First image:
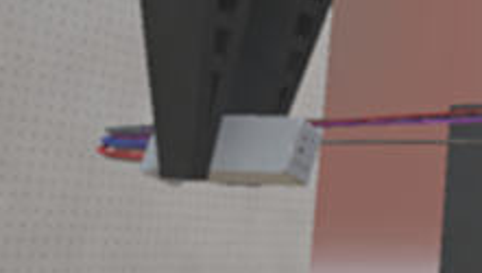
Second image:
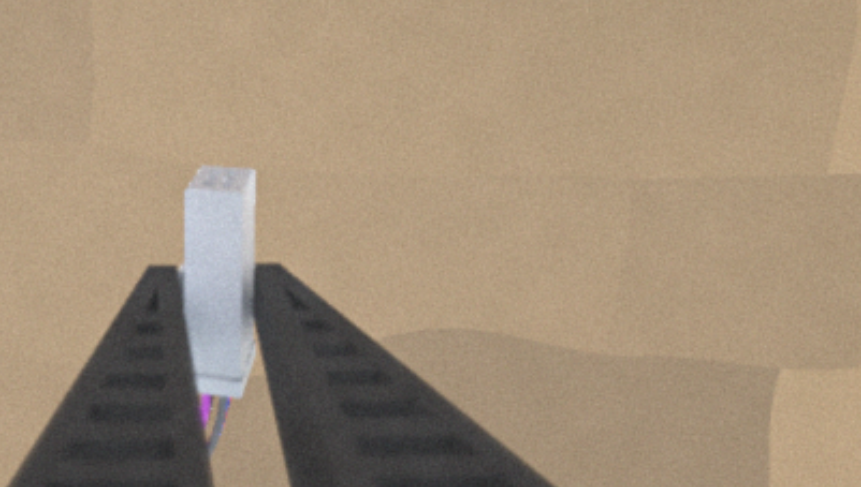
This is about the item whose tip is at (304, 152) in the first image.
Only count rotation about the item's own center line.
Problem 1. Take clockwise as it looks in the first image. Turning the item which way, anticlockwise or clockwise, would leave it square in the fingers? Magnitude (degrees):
16° anticlockwise

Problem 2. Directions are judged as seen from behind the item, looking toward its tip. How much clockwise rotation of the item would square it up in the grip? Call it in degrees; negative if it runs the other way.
+16

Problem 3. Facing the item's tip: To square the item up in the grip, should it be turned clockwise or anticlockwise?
anticlockwise
